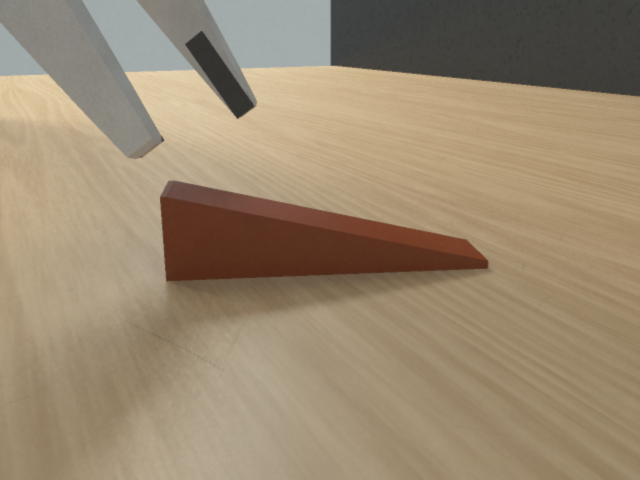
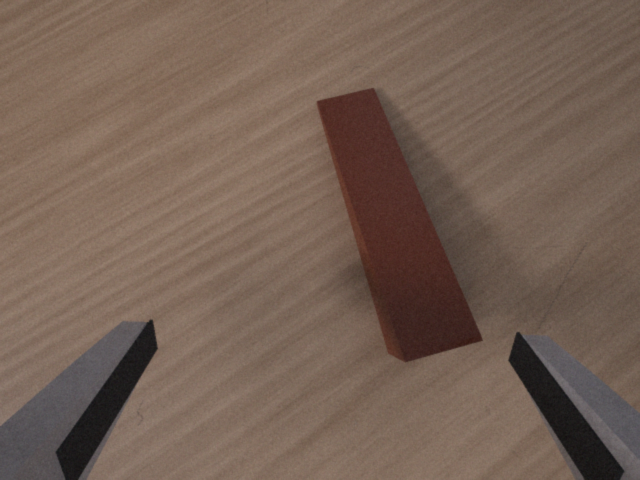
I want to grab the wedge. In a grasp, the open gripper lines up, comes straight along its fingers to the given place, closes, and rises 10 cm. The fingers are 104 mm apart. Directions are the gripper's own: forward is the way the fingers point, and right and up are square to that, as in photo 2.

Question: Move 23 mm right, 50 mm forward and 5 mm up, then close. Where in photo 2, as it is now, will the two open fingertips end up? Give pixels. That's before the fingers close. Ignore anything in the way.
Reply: (261, 247) and (515, 256)

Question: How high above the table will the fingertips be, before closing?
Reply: 9 mm

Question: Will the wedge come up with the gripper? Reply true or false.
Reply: true

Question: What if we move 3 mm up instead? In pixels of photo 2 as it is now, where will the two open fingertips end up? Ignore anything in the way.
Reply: (154, 325) and (514, 337)

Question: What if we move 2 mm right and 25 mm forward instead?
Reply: (189, 289) and (485, 300)

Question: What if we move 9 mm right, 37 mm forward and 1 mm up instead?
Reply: (219, 272) and (492, 281)

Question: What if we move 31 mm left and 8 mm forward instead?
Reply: (67, 314) and (401, 325)

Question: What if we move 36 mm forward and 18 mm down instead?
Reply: (199, 314) and (459, 323)

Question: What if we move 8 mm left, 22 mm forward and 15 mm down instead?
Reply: (162, 329) and (451, 339)
